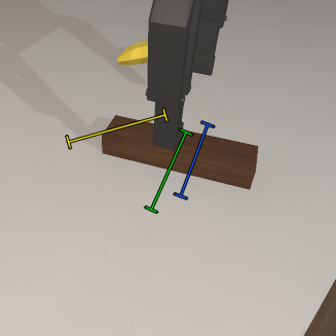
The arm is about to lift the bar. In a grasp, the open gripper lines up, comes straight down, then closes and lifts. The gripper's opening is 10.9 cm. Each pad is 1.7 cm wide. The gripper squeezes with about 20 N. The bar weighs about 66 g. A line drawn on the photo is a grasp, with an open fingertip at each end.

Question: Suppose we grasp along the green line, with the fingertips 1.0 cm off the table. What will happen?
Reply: It's held firmly, and lifts cleanly.
